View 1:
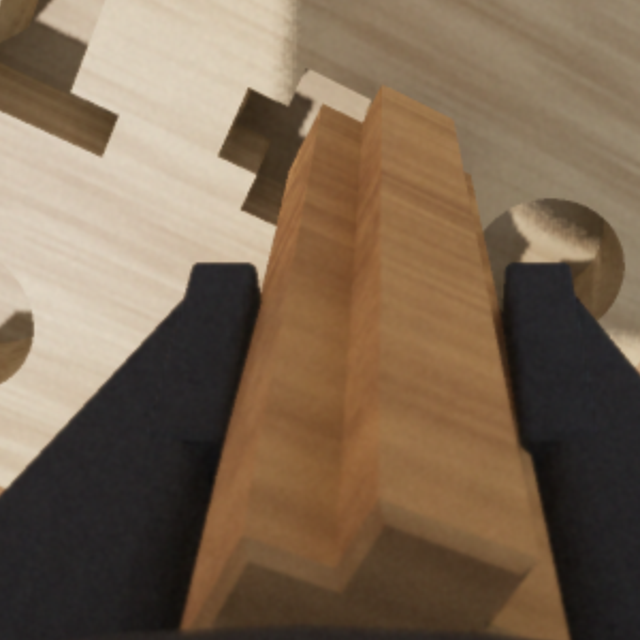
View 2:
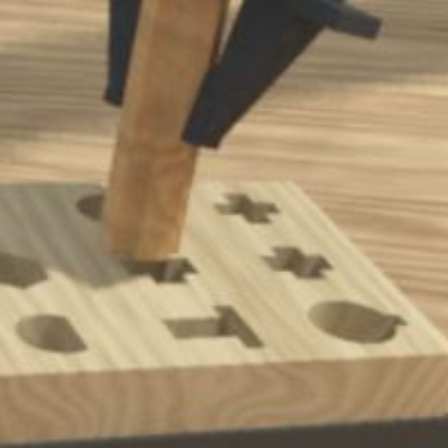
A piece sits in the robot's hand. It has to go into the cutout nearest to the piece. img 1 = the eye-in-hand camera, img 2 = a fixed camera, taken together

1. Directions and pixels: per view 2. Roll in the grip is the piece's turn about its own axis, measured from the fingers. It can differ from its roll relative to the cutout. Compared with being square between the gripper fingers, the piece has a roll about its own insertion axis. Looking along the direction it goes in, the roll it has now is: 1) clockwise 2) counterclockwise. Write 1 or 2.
1
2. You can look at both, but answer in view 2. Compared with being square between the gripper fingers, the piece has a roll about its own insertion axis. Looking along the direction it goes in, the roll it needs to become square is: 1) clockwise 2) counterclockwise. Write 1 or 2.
2
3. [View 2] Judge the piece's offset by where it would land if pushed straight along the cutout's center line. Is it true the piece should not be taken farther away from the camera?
Yes
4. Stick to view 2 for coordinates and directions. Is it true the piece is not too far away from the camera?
No
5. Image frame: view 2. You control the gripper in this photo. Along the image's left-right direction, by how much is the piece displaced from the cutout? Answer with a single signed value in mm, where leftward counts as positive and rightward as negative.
+7 mm
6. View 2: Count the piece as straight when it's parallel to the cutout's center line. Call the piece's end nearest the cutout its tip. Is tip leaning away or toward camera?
toward
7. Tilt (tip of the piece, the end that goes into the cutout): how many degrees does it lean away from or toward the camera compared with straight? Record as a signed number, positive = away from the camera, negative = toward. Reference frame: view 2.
-3°
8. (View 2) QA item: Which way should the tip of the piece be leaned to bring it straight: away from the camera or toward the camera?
The tip should be leaned 3° away from the camera.
